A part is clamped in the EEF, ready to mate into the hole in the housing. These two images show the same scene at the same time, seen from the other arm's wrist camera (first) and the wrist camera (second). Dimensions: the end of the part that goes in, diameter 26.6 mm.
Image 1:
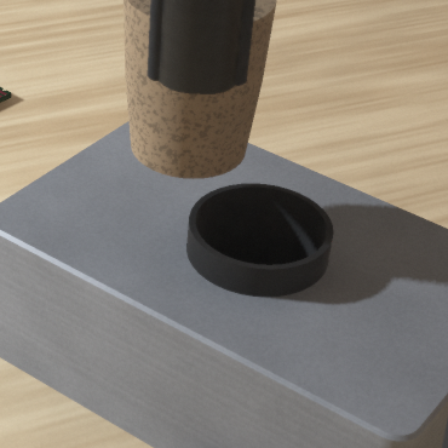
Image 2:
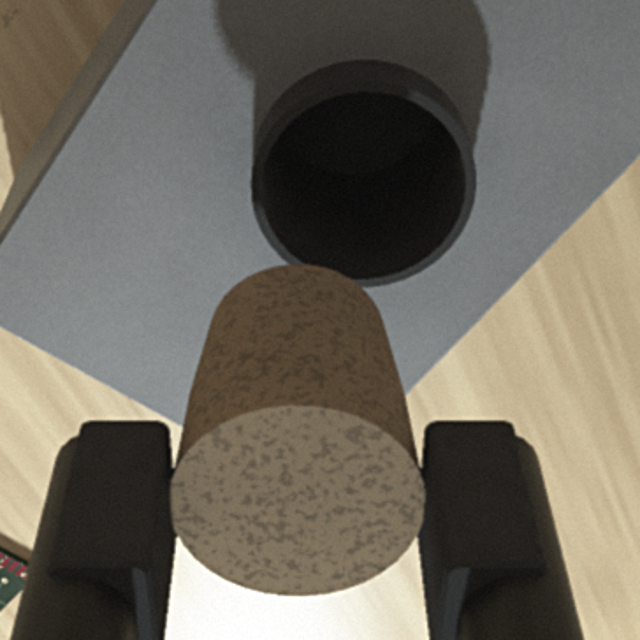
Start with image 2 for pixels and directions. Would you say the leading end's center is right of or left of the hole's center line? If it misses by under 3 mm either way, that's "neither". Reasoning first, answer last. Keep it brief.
Leading end at [297, 341], hole at [363, 190]
Gap along the axis ≈ 12.0 mm
Pushed straight in, it lands at [297, 293]
Its miss has a component of 70.7 px left
Scale that way ≈ 7.36 px/mm
Offset = 70.7 / 7.36 = 9.6 mm
Final answer: left
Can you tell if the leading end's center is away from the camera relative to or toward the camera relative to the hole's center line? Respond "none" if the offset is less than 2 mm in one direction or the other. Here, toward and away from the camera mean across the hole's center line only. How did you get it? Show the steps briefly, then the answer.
Image 2: leading end at [297, 341], hole at [363, 190]
Image 1: leading end at [188, 146], hole at [261, 224]
Let g be the gap along the axis, d the offset away from image 2's camera, and s the offset to the right in image 2
s ≈ -9.6 mm
In image 2 it looks 18.4 mm out along the axis: 0.45 g + 0.89 d + 0.06 s = 18.4
In image 1 it looks 13.7 mm out along the axis: 0.82 g - 0.11 d - 0.57 s = 13.7
Solving: g = 12.1 mm, d = 15.2 mm
Final answer: away
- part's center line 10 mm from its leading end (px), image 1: [191, 102]
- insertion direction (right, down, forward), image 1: [-0.05, 0.73, 0.68]
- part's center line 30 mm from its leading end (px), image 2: [297, 490]
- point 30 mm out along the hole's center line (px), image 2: [375, 313]
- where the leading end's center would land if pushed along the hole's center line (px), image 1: [184, 195]
